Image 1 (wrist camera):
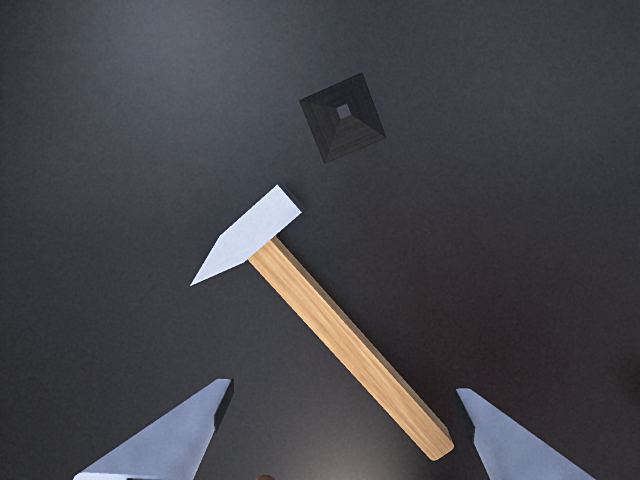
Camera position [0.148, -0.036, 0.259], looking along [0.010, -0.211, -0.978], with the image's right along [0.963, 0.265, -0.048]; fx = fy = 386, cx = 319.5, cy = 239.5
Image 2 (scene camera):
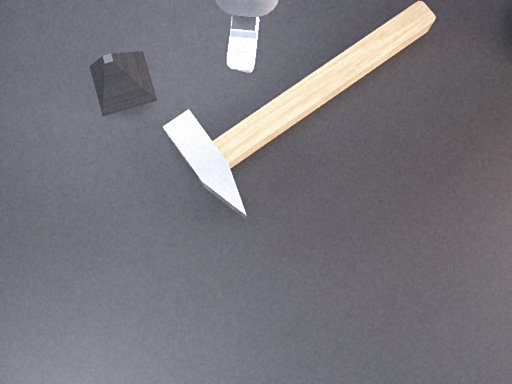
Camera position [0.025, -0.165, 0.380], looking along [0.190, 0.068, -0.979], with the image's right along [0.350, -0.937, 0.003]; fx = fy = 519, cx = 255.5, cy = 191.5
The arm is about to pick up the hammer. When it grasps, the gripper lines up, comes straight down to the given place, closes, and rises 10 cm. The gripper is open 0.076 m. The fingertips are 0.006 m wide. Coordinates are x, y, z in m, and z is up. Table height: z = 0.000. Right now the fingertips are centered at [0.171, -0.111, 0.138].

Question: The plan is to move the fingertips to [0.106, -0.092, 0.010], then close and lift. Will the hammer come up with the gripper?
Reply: Yes

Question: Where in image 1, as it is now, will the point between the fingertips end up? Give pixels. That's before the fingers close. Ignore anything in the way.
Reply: [253, 226]

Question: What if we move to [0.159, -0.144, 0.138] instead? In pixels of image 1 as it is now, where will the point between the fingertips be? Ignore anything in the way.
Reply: [286, 459]

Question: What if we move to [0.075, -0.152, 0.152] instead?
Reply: [30, 443]

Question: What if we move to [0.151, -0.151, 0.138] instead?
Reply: [259, 467]

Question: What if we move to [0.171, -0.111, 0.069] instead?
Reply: [340, 313]
